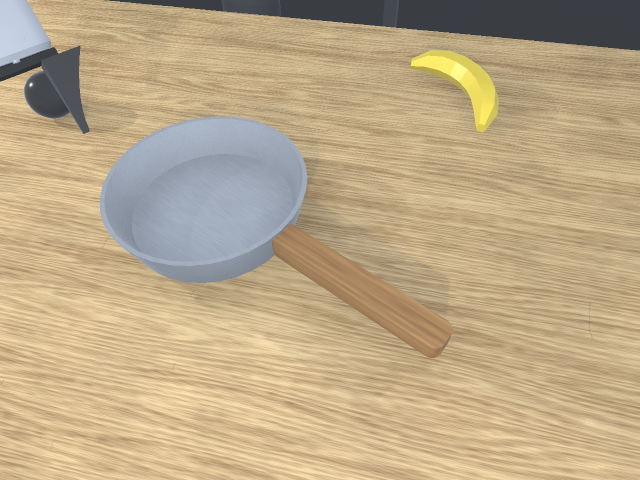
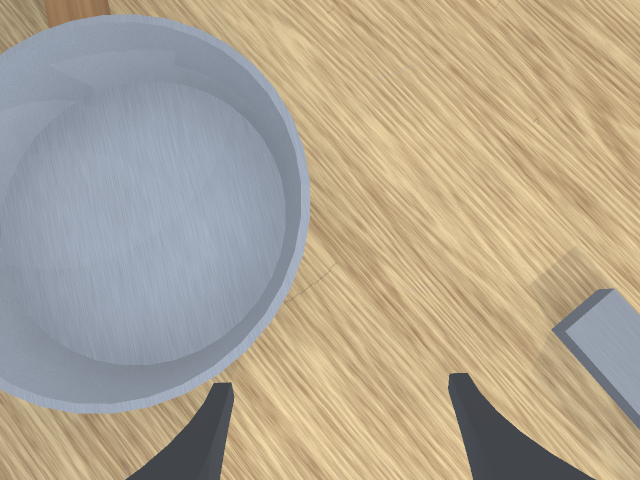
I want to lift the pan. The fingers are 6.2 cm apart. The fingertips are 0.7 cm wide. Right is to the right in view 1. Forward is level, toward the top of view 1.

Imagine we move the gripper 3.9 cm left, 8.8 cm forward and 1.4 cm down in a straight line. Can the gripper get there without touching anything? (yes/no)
yes
